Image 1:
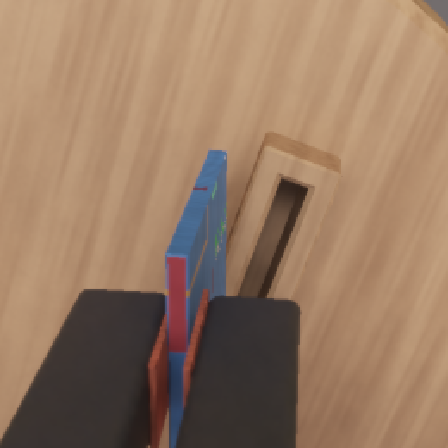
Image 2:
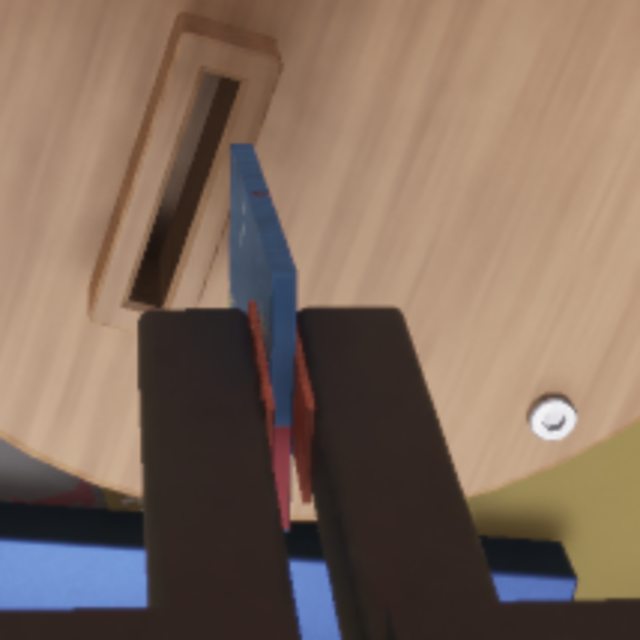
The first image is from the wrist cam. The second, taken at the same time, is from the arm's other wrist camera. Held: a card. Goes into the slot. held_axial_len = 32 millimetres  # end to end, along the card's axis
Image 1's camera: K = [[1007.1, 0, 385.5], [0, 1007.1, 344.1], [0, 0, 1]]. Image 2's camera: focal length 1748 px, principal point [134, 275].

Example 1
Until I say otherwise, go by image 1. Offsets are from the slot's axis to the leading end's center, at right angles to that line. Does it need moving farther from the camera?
Yes.

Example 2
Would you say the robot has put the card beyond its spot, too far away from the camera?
No

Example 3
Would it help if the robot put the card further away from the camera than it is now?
Yes

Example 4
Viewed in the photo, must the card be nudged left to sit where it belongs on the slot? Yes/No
No

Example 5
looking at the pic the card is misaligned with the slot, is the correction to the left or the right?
to the right

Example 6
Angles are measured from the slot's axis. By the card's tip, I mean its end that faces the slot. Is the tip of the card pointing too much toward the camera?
Yes

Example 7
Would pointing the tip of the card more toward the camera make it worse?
Yes

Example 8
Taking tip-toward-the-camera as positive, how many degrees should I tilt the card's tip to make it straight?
-2 degrees

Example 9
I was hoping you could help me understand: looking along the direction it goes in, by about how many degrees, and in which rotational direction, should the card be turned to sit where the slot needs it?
17° clockwise
